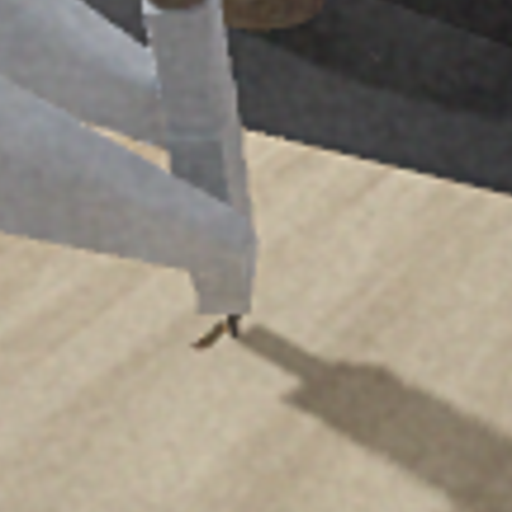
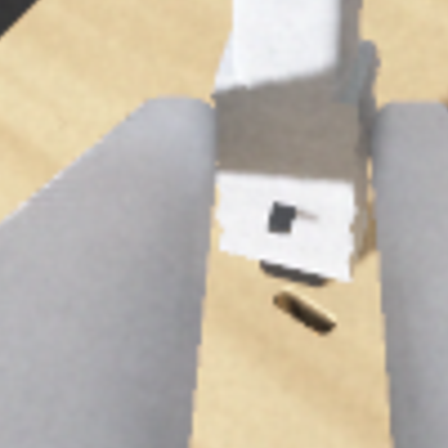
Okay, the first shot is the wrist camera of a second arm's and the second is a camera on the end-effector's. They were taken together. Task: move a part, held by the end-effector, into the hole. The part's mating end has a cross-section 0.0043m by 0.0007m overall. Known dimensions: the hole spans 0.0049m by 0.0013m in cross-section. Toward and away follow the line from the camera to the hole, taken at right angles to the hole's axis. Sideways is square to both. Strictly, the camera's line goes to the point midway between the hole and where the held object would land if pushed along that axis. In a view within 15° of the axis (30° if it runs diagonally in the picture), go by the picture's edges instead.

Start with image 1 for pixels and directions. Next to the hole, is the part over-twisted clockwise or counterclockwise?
counterclockwise

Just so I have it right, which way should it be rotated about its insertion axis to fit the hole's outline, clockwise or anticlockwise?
Clockwise

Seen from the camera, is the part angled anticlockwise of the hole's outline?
Yes

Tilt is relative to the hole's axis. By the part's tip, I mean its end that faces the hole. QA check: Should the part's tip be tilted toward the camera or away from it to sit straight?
The tip should be tilted 17° toward the camera.

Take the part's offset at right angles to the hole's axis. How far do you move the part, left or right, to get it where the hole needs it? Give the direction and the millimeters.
2.2 mm left

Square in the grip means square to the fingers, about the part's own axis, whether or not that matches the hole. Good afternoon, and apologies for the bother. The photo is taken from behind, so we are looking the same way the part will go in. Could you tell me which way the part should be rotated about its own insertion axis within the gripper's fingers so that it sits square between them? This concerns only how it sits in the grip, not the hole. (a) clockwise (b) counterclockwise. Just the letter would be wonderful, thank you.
b

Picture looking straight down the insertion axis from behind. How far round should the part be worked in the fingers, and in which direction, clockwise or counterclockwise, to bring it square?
14° counterclockwise

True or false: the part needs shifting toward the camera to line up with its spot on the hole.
True

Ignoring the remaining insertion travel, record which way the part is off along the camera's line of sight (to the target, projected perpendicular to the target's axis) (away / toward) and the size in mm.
Away, 0.8 mm

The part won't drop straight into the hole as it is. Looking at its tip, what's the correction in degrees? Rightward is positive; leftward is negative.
-3°

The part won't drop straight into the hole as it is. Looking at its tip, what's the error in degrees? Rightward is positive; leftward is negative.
+3°

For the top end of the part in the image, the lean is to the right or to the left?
left
